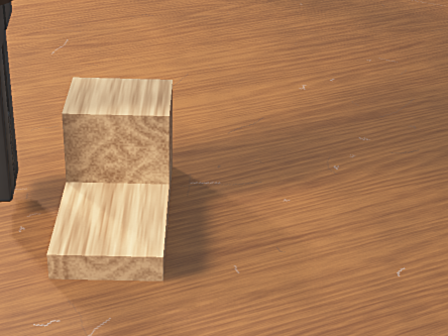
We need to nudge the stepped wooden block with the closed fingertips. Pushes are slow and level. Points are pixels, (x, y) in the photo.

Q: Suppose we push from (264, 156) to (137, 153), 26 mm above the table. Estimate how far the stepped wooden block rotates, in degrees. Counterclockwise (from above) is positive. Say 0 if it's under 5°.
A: 0
